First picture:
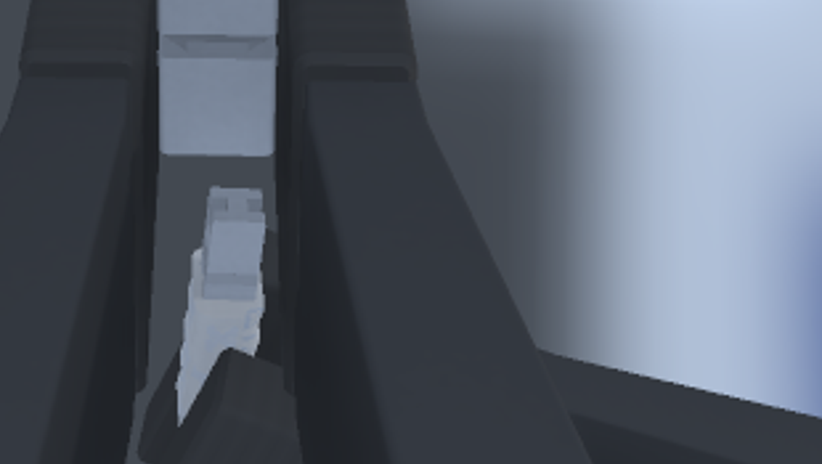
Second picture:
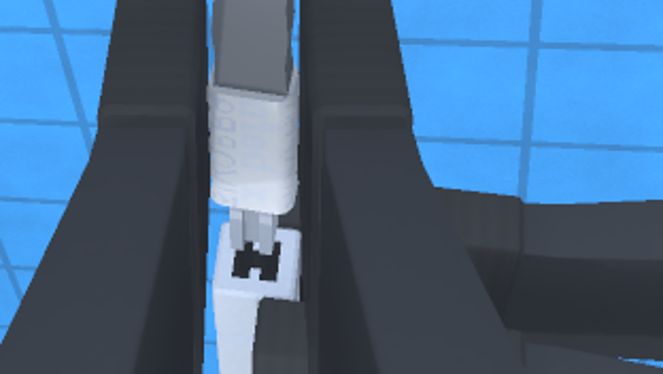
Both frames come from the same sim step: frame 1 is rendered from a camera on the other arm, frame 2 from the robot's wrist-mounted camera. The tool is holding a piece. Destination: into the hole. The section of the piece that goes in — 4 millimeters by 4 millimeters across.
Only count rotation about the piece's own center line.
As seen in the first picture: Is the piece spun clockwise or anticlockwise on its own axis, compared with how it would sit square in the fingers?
Anticlockwise
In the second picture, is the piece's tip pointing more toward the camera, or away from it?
Away
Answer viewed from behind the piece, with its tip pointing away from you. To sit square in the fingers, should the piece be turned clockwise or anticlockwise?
Anticlockwise
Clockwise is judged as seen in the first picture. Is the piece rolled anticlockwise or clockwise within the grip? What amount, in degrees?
10.8° anticlockwise
